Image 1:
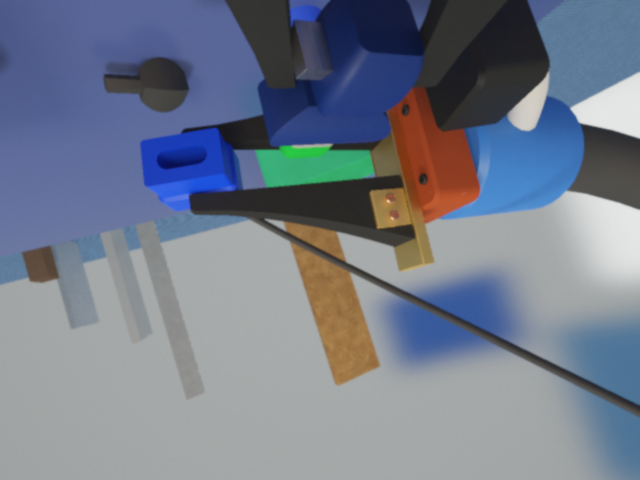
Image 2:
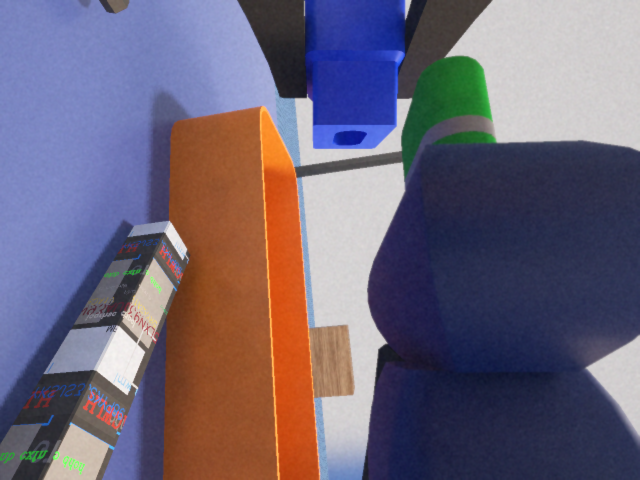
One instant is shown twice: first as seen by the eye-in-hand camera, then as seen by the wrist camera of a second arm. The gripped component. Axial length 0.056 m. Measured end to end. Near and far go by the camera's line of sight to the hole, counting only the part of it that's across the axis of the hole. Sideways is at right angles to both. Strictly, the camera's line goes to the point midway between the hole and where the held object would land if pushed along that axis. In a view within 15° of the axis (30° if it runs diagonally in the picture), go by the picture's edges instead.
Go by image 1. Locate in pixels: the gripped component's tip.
[303, 148]

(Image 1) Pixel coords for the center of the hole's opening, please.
[181, 156]

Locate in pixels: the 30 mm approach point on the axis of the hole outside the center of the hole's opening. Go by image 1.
[141, 112]

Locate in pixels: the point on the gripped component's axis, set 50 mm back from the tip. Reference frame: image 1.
[373, 43]

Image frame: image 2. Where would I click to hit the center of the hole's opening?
[348, 138]

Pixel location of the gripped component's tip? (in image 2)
[436, 106]

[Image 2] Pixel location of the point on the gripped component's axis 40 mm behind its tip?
[477, 444]

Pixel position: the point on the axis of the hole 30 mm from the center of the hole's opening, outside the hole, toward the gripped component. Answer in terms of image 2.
[348, 253]

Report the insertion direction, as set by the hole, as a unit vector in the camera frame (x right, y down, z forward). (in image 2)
[-0.01, -1.00, -0.08]

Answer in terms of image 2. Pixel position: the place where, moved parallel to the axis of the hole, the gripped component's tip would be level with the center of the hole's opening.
[437, 69]

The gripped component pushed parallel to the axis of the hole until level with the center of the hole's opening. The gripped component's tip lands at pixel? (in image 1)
[303, 154]

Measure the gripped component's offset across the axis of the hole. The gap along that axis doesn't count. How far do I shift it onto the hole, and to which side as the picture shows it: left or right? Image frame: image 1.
40.7 mm to the left

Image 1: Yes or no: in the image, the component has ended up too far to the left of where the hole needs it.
No

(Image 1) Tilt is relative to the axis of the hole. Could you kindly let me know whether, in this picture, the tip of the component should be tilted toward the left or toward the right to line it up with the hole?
The tip should be tilted toward the right.

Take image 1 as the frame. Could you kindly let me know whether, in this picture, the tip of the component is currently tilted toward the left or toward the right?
The tip is tilted toward the left.

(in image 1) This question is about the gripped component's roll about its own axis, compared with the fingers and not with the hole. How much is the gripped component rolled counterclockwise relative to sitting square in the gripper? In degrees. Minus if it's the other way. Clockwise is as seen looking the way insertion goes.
14
